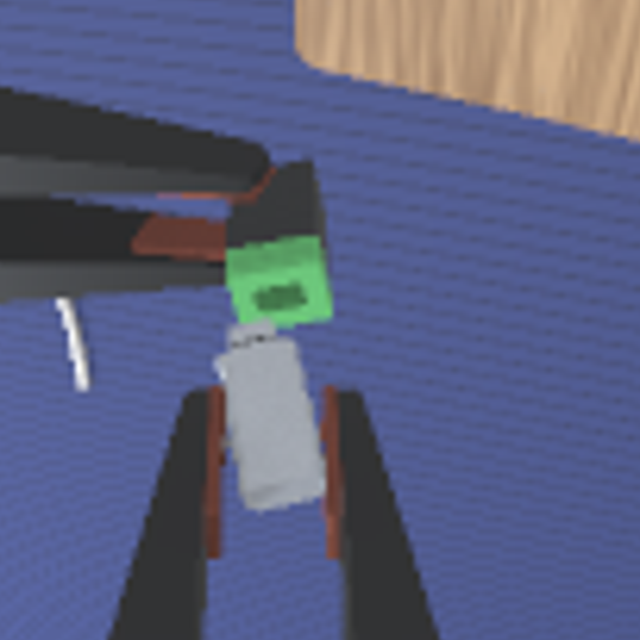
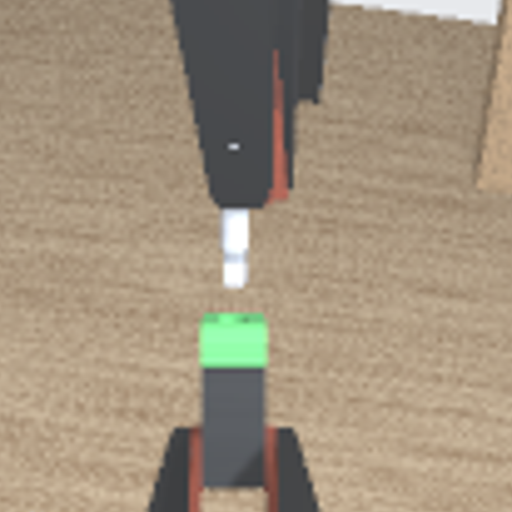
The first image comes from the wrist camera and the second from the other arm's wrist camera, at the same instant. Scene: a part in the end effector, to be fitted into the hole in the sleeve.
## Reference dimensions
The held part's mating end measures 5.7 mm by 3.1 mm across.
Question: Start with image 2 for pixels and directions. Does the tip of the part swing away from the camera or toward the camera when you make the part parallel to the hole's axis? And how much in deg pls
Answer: Away, 7 deg

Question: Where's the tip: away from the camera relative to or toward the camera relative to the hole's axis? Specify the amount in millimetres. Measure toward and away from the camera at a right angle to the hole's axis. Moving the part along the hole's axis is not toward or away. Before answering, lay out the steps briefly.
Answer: Image 2: tip at [234, 284], hole at [233, 318]
Image 1: tip at [252, 331], hole at [280, 298]
Let g be the gap along the axis, d the offset away from image 2's camera, and s the offset to the right in image 2
s ≈ 0.1 mm
In image 2 it looks 4.8 mm out along the axis: 0.99 g + 0.15 d = 4.8
In image 1 it looks -3.6 mm across the axis (right is positive): 0.98 d + 0.18 s = -3.6
Solving: g = 5.4 mm, d = -3.7 mm
=> Toward, 3.7 mm
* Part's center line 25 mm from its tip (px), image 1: [281, 472]
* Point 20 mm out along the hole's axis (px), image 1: [283, 406]
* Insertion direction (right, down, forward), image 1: [-0.04, -0.70, 0.71]
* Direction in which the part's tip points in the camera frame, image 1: [-0.16, -0.69, 0.71]
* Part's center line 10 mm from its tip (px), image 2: [235, 214]
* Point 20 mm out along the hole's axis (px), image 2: [233, 180]
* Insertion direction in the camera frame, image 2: [0.00, 0.96, 0.26]
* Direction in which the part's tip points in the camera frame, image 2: [-0.01, 0.99, 0.14]
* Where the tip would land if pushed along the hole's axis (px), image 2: [234, 322]
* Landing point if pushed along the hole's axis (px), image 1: [251, 303]
